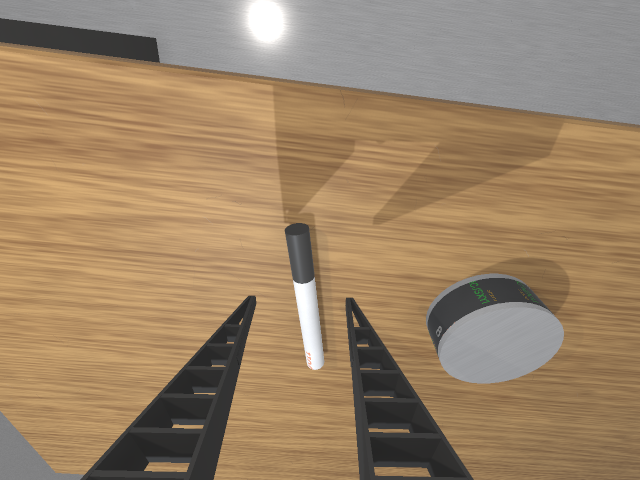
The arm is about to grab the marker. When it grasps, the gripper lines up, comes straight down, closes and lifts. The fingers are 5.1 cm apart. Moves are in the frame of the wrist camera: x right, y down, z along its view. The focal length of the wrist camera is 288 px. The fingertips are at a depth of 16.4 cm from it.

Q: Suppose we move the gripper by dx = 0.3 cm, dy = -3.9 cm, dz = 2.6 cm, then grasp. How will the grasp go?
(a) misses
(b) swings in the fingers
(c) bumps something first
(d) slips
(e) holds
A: e

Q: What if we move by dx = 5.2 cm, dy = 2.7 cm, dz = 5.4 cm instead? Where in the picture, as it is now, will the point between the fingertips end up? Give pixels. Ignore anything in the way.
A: [373, 321]

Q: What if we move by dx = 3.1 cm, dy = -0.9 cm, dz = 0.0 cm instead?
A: [354, 284]

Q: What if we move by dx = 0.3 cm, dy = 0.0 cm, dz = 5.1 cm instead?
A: [309, 286]

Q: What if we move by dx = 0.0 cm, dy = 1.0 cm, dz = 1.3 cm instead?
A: [302, 312]
